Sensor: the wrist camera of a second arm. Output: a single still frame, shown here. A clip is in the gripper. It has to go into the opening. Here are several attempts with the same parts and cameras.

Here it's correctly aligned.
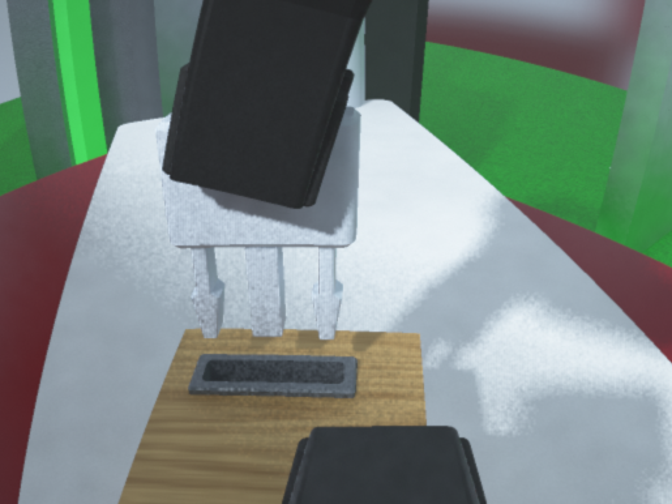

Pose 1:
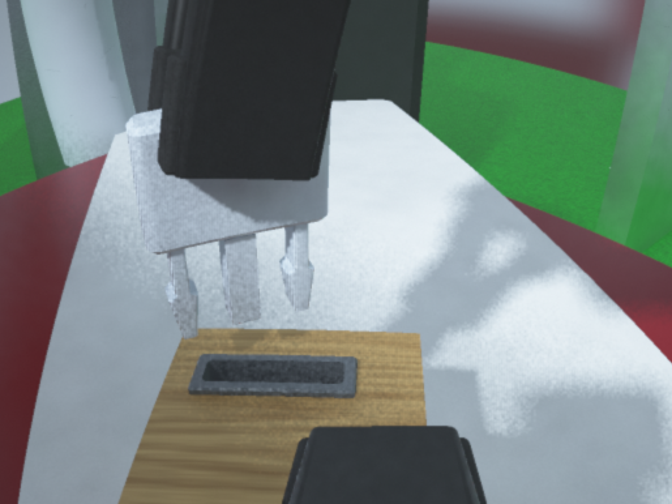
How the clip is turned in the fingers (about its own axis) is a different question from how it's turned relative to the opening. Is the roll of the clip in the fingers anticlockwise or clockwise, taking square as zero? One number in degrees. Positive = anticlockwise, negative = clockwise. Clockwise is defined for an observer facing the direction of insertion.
0

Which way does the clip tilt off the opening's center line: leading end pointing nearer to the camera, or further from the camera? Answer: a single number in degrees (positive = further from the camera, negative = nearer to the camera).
4

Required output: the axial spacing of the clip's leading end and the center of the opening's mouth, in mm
11 mm

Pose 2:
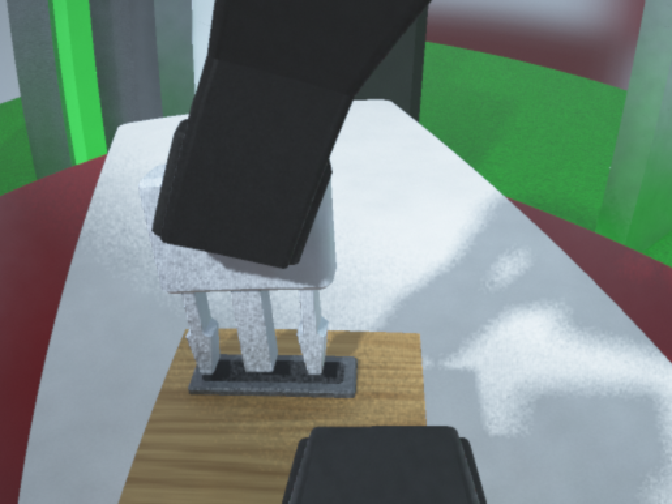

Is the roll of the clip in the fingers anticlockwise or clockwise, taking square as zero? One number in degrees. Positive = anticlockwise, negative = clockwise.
-11

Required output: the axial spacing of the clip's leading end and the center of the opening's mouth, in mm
1 mm

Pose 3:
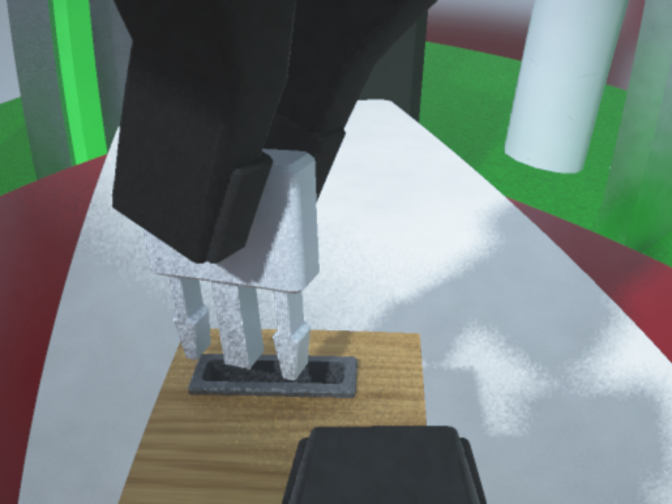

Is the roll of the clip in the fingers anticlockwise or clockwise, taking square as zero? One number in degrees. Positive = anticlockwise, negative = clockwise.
8

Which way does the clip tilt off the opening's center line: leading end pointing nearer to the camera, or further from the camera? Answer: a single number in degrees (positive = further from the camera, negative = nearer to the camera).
-1

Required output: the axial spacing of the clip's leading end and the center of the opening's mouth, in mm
3 mm

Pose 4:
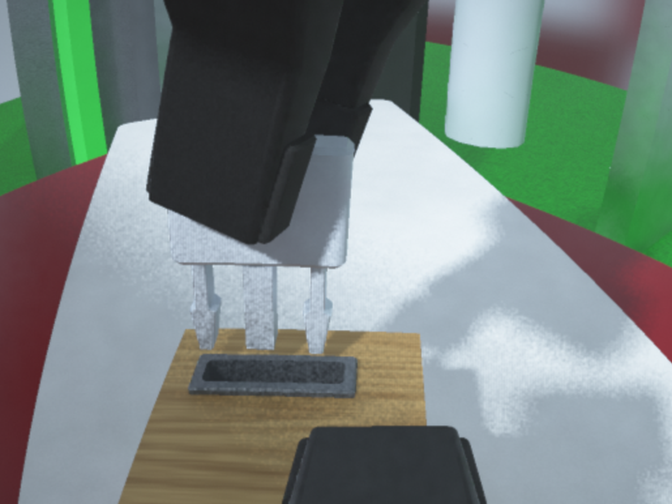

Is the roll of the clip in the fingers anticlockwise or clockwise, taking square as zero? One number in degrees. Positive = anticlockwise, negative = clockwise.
19

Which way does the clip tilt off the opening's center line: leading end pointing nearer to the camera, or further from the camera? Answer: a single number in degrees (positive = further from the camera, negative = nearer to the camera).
-1

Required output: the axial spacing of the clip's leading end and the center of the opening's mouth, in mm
4 mm
